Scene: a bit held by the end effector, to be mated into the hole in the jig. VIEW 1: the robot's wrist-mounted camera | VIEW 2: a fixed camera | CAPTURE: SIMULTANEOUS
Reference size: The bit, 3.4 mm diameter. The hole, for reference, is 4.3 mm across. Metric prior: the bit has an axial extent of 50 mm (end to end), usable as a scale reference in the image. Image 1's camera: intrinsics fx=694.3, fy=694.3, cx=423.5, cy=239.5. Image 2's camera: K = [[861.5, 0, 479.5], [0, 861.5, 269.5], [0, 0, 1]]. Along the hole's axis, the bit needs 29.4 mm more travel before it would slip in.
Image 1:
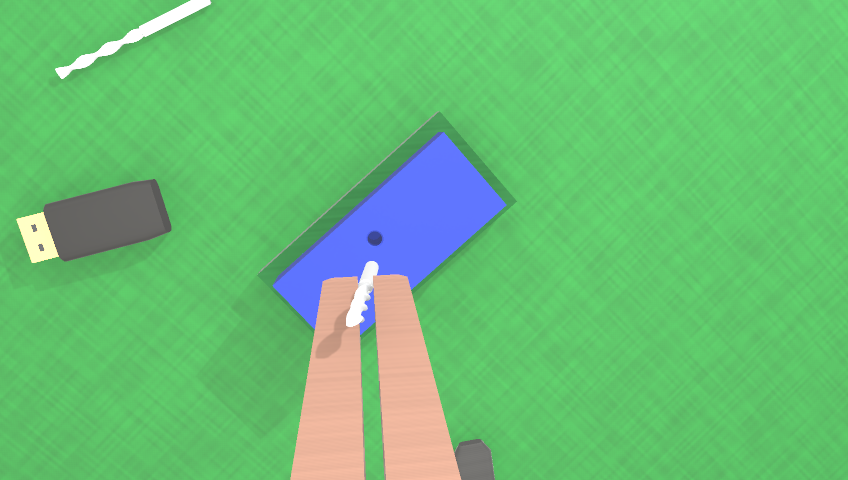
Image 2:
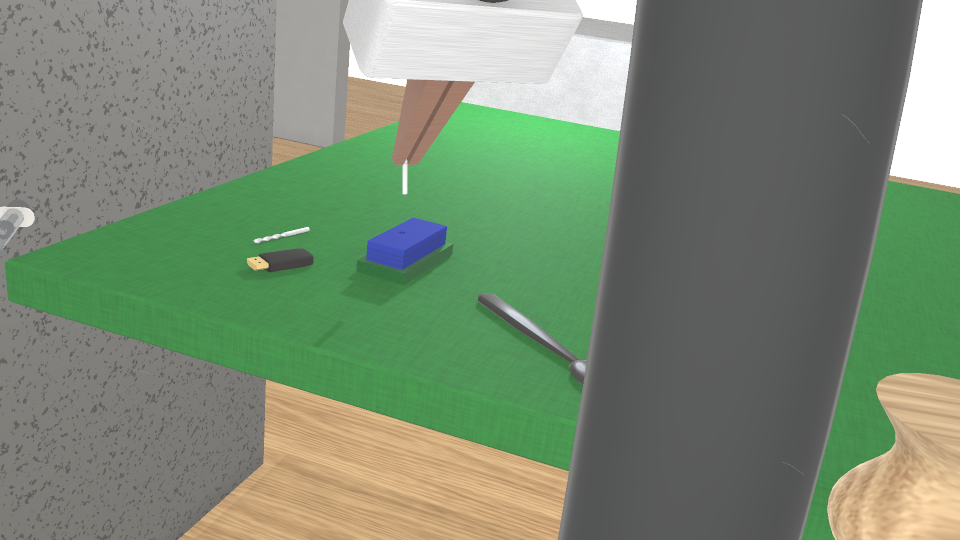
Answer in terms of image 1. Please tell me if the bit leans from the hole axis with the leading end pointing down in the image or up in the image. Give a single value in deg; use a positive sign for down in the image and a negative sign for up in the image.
0
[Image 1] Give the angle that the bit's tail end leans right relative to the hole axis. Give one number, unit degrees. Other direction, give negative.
-5
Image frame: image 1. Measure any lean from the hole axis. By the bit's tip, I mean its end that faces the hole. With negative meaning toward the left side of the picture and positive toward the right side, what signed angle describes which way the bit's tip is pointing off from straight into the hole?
+5°
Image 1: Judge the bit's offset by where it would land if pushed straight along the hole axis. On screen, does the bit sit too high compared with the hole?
No
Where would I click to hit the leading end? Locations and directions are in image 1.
(371, 267)
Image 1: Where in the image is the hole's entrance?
(374, 239)
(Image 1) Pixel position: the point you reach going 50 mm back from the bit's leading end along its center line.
(354, 320)
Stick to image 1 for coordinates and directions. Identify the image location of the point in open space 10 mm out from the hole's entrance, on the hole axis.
(375, 244)
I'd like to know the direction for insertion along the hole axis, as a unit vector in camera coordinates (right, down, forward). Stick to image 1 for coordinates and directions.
[-0.09, -0.15, 0.98]
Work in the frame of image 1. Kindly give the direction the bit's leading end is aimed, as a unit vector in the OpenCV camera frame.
[-0.01, -0.15, 0.99]
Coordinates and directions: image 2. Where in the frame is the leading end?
(404, 193)
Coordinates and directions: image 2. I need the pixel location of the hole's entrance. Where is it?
(402, 232)
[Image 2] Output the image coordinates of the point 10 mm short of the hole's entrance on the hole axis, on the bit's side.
(403, 219)
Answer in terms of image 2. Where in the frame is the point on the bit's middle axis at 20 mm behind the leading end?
(405, 166)
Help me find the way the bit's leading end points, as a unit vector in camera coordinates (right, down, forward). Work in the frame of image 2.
[-0.04, 0.92, 0.40]
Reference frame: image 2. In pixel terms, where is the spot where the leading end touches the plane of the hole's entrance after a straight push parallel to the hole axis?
(401, 233)
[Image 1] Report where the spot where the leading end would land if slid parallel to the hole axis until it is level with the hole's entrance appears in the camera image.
(369, 247)
